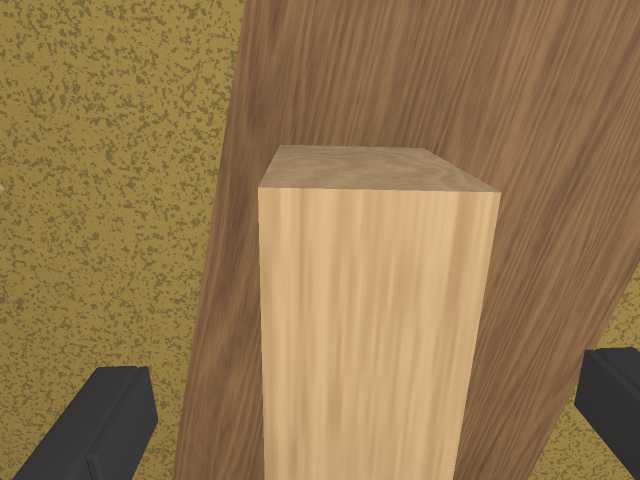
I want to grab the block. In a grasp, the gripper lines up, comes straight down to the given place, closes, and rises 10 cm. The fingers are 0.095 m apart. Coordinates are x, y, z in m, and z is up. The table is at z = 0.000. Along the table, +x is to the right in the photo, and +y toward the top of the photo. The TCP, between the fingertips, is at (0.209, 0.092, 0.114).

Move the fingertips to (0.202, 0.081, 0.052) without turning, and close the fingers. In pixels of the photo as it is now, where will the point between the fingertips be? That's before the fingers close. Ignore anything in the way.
(325, 299)

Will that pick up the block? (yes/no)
yes
